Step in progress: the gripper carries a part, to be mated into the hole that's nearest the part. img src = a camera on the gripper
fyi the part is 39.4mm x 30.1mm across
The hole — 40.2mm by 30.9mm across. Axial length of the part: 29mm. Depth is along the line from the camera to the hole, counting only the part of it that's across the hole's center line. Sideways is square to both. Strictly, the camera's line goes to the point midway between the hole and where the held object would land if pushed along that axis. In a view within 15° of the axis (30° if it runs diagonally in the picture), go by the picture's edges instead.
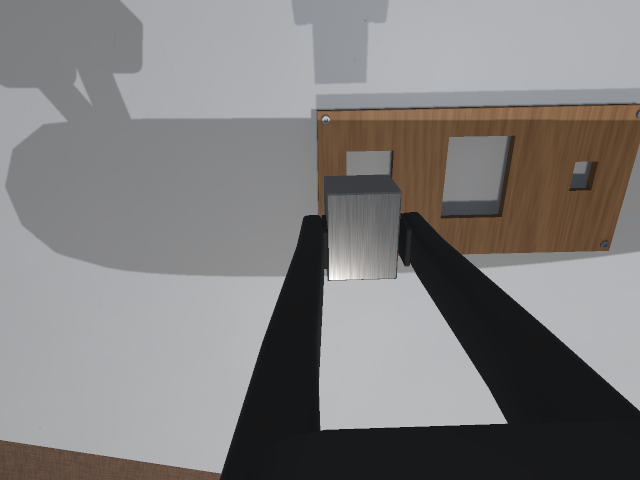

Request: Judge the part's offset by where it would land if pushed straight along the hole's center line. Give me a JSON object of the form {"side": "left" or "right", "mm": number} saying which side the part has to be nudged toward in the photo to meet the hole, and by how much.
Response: {"side": "right", "mm": 14.5}

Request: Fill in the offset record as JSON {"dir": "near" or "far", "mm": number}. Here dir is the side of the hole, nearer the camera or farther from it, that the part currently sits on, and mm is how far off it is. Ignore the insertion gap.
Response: {"dir": "near", "mm": 11.8}

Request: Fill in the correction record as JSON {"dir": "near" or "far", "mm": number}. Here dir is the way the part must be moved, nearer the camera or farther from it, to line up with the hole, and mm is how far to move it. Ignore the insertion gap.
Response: {"dir": "far", "mm": 11.8}
